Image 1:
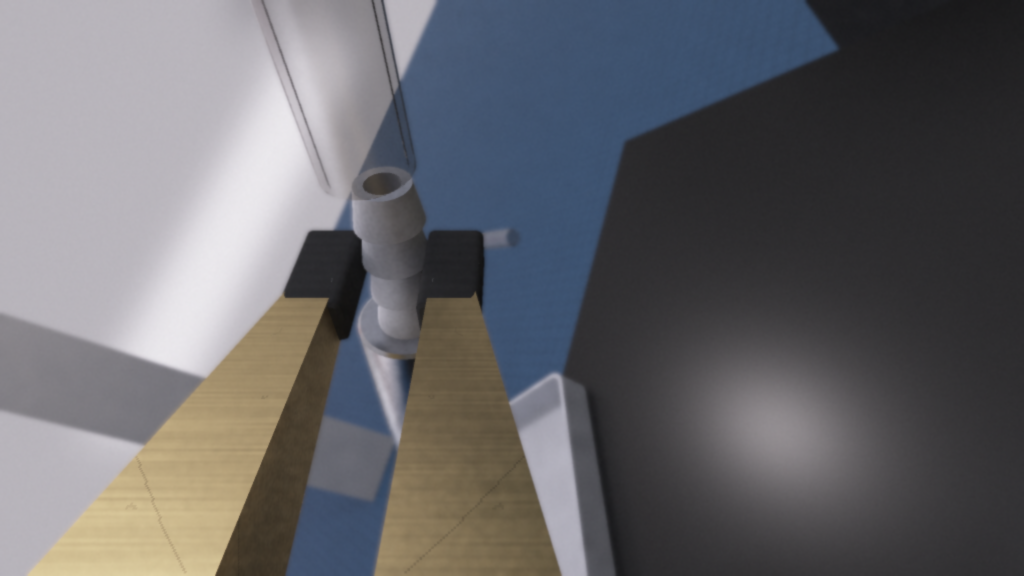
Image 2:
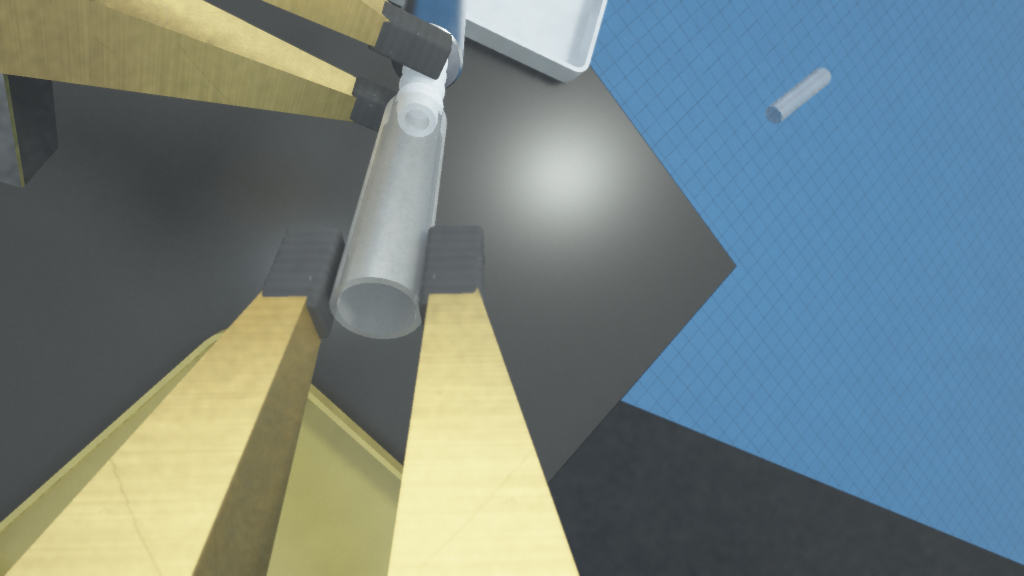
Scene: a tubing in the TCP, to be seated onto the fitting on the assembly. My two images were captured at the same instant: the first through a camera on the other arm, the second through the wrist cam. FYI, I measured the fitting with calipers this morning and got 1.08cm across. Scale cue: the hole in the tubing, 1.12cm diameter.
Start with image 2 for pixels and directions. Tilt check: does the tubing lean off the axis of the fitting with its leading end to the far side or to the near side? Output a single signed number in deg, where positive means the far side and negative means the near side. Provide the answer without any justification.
+2.8
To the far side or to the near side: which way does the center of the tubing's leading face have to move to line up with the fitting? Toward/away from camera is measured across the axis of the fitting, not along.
far side
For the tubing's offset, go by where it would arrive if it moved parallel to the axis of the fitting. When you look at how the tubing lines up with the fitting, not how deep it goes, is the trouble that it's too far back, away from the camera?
No
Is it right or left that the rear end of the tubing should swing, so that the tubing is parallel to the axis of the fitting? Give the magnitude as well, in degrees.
right, 1.0°
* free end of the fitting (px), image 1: (382, 183)
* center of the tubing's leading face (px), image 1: (367, 171)
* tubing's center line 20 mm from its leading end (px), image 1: (323, 17)
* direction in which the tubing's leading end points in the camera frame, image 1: [0.04, 0.67, 0.74]
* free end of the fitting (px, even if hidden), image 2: (417, 120)
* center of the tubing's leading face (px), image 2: (415, 120)
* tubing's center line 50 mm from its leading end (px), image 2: (382, 285)
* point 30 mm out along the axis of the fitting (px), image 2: (402, 209)
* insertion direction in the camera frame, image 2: [-0.03, -0.75, 0.66]
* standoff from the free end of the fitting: 2.4 mm
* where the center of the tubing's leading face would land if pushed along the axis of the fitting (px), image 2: (416, 114)
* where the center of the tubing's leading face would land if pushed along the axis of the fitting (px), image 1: (371, 185)
